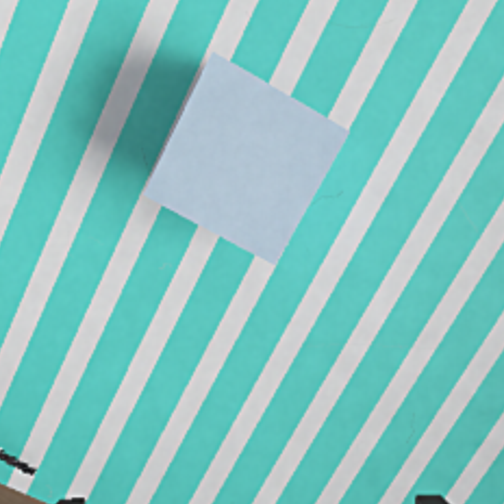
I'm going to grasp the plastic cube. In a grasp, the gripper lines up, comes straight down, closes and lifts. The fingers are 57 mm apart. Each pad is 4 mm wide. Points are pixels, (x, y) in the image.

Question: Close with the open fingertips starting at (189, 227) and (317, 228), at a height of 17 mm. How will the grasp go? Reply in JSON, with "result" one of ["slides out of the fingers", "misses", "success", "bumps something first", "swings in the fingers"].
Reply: {"result": "slides out of the fingers"}
